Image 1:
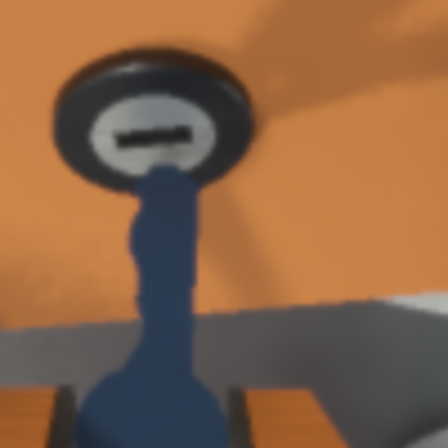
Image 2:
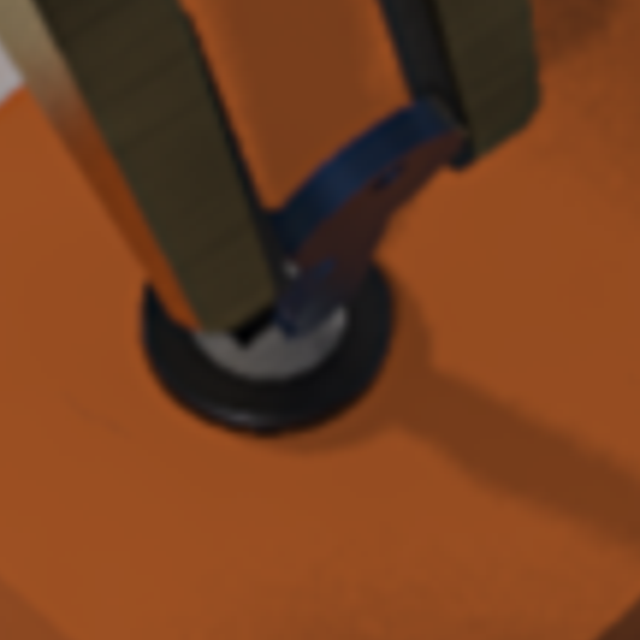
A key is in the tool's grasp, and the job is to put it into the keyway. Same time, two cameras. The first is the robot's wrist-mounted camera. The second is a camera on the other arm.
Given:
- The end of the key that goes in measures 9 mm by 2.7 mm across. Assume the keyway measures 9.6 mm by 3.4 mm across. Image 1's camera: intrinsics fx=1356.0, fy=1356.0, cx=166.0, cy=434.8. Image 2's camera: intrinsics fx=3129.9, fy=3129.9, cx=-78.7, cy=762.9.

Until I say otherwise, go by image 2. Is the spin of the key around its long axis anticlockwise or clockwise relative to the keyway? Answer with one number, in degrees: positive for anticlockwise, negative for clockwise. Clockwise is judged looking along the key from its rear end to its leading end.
-8
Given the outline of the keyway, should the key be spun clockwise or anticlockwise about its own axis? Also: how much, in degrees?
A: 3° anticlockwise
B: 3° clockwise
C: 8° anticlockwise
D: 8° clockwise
C
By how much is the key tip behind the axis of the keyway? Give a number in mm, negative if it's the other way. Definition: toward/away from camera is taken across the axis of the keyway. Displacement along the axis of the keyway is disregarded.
-2
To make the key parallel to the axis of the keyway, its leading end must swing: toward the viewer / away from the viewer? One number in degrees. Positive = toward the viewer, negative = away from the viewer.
+12
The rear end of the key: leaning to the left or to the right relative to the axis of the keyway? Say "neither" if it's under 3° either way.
Right
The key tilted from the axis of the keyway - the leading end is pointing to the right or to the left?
Left
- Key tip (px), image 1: (165, 167)
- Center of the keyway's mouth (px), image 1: (153, 137)
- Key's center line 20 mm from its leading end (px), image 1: (156, 320)
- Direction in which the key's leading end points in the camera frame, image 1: [0.05, -0.97, 0.25]
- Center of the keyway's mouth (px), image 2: (266, 311)
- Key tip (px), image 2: (304, 321)
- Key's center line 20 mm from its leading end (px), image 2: (337, 247)
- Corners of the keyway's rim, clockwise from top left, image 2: (219, 330), (288, 270), (313, 291), (244, 351)
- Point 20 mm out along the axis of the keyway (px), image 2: (278, 193)
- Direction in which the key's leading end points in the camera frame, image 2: [-0.03, 0.19, 0.98]
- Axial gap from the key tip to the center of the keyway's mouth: 2 mm
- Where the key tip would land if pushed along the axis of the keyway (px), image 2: (303, 330)
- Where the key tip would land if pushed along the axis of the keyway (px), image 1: (165, 157)
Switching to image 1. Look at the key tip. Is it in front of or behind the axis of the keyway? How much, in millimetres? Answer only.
4 mm behind
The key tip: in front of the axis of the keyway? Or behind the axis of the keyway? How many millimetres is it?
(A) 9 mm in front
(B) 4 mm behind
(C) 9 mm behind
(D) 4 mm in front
B
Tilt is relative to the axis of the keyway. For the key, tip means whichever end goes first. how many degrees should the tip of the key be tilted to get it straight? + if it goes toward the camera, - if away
-13°
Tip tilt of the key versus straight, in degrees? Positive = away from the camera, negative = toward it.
-13°
